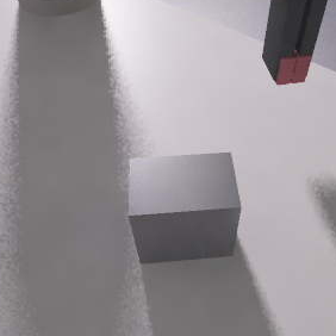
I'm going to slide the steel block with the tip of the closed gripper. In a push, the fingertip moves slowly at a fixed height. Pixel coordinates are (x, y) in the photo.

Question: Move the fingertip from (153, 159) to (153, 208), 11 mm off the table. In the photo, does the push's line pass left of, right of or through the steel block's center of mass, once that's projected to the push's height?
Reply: Left of it

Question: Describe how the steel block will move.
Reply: It slides, and turns counterclockwise by about 30° (seen from above).
